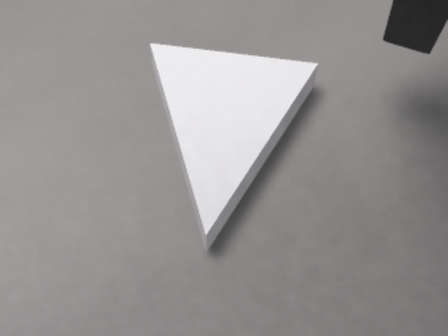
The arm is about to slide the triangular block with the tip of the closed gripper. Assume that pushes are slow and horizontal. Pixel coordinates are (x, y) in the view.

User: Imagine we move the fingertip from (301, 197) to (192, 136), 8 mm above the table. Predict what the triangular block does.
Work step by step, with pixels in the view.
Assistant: In the view, it goes mostly left.
The center of mass is at (224, 120).
The push's line passes below the center of mass.
Pushing left, below the center of mass, turns it clockwise.
Answer: It slides, and turns clockwise by about 40° (seen from above).
